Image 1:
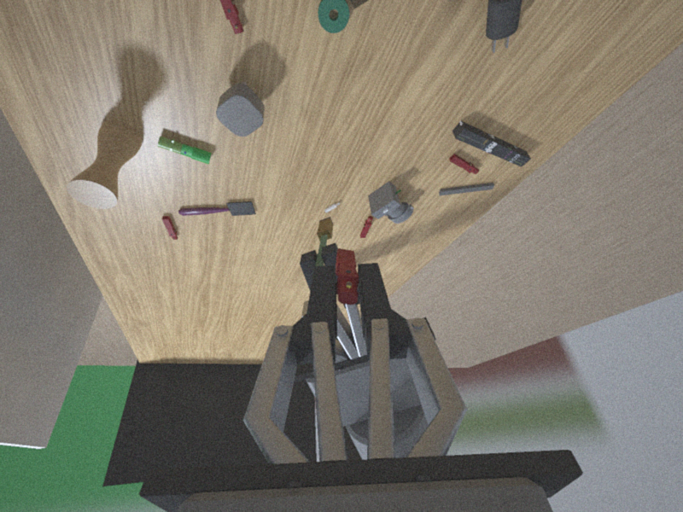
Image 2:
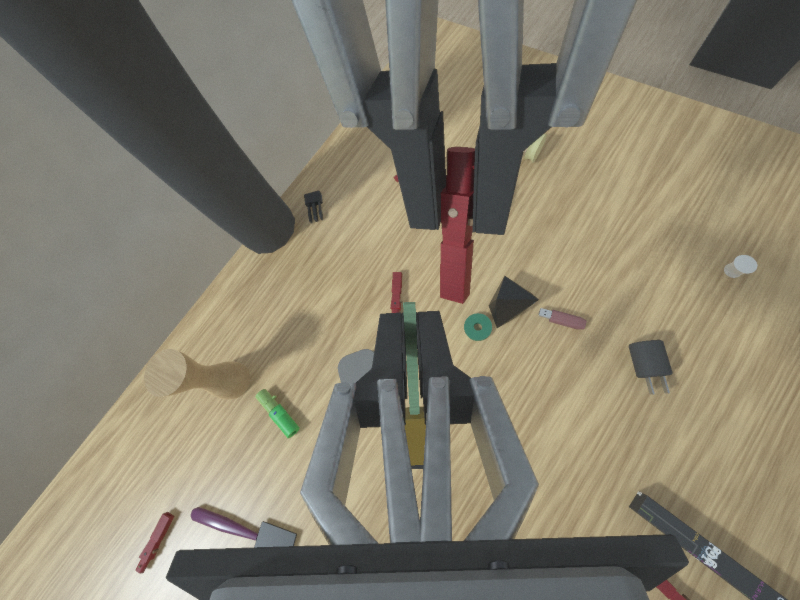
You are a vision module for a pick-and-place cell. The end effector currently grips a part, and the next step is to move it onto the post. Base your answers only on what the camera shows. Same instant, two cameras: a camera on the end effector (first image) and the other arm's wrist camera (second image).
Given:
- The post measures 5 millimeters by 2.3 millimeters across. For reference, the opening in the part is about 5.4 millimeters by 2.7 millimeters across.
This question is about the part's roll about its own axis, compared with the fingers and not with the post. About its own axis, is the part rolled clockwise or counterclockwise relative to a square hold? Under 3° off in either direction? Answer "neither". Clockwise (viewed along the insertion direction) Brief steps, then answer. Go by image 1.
Across its leading end, its midline runs from (337, 253) to (353, 256)
Square in the fingers, that would run from (337, 255) to (353, 254)
So it's rolled about 13° clockwise
Final answer: Clockwise
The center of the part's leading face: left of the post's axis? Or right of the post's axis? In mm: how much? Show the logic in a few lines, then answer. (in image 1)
Leading end at (345, 254), post at (319, 268)
Gap along the axis ≈ 0.1 mm
Pushed straight on, it lands at (345, 254)
Its miss has a component of 25.2 px right
Scale that way ≈ 1.57 px/mm
Offset = 25.2 / 1.57 = 16.1 mm
Final answer: Right, 16.1 mm
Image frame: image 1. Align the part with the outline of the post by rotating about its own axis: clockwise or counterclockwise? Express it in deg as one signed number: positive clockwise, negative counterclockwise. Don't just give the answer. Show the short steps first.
Across its leading end, its midline runs from (337, 253) to (353, 256)
Matched to the post, that would run from (337, 257) to (353, 252)
So it's rolled about 30° clockwise
Final answer: -30
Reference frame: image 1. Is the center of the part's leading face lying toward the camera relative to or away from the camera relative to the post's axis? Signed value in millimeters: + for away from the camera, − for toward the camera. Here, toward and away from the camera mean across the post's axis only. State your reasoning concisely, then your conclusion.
Image 1: leading end at (345, 254), post at (319, 268)
Image 2: leading end at (454, 296), post at (409, 303)
Let g be the gap along the axis, d the offset away from image 1's camera, and s the offset to the right in image 1
s ≈ 16.0 mm
In image 1 it looks -10.9 mm out along the axis: 0.39 g + 0.92 d - 0.1 s = -10.9
In image 2 it looks 1.9 mm out along the axis: 0.8 g - 0.55 d - 0.24 s = 1.9
Solving: g = 0.2 mm, d = -10.2 mm
Final answer: -10.2
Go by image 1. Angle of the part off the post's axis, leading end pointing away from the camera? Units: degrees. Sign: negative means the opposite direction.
0
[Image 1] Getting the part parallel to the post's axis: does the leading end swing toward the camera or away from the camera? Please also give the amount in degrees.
0°
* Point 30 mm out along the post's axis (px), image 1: (315, 289)
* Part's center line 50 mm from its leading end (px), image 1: (347, 291)
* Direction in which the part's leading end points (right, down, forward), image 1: [-0.01, -0.35, 0.94]
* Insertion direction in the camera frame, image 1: [-0.01, -0.35, 0.94]
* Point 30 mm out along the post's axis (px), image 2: (405, 235)
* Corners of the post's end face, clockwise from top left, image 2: (404, 302), (414, 301), (414, 303), (404, 304)
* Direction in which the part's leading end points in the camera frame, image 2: [0.05, 0.80, 0.59]
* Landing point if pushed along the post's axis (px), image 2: (454, 296)
